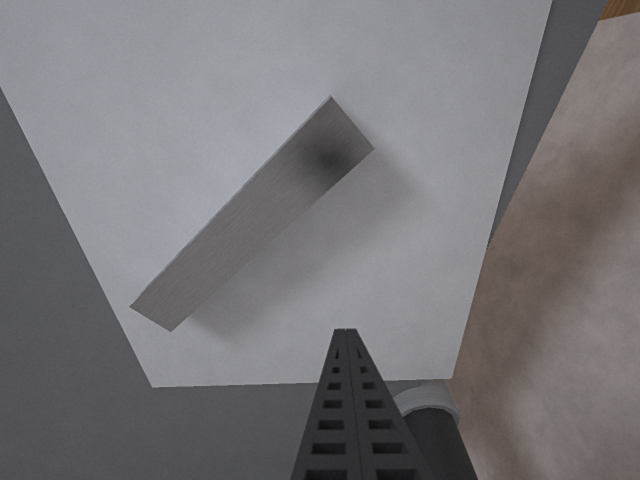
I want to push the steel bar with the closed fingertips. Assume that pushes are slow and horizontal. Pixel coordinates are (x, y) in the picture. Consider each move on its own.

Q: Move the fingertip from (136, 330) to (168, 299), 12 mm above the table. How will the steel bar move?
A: It slides along with almost no turn.

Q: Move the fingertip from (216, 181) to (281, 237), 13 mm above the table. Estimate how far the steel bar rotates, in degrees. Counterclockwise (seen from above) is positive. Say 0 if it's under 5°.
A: -26

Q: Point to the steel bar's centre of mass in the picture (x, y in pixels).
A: (238, 230)

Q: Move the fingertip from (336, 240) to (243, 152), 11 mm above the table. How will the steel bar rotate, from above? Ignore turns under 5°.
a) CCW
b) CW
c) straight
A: a

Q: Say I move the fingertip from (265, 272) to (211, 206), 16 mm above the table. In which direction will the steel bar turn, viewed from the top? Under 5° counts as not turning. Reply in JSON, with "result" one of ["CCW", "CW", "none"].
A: {"result": "CW"}

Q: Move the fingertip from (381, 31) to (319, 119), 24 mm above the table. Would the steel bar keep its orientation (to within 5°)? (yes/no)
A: yes

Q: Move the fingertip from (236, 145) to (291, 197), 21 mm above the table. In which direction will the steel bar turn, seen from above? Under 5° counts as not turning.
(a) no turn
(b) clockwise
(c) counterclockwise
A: b

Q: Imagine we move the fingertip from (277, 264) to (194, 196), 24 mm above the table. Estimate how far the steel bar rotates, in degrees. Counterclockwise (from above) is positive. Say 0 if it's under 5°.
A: 24

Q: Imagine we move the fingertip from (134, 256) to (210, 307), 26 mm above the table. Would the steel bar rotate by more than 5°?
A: Yes

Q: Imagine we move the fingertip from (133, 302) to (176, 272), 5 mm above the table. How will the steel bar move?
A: It slides along with almost no turn.
